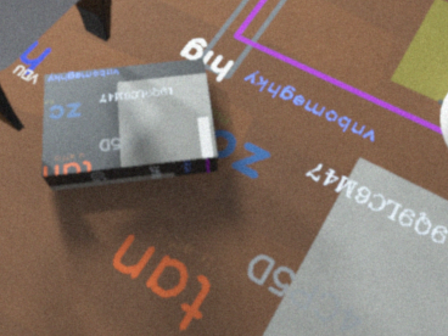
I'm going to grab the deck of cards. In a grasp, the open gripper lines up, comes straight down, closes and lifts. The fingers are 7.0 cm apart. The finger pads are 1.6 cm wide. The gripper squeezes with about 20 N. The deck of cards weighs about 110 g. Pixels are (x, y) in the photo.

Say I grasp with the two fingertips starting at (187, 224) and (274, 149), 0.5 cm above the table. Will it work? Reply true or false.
false
